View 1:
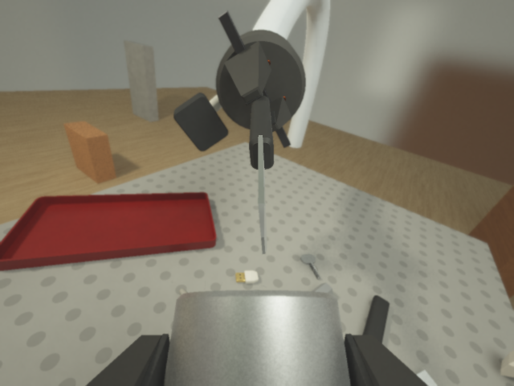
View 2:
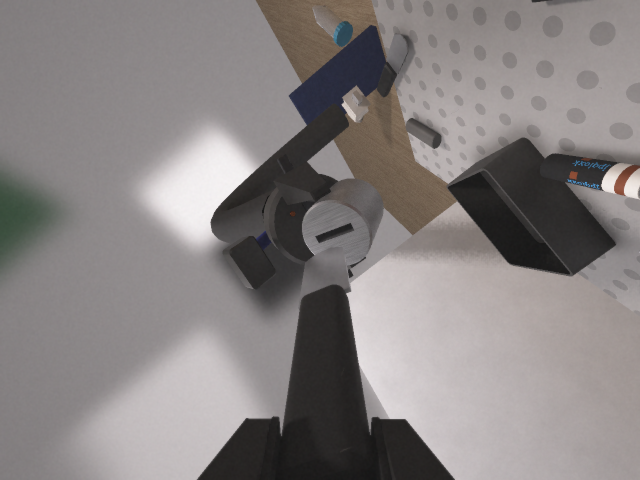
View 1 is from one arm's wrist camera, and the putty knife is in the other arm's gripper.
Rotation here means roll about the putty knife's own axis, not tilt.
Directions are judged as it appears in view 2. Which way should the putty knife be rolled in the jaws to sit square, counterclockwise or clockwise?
clockwise
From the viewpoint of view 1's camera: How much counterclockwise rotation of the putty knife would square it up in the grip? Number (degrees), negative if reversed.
24
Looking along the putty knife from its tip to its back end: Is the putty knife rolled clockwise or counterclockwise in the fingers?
clockwise
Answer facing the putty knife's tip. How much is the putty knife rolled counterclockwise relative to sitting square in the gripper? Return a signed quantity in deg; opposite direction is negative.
-24
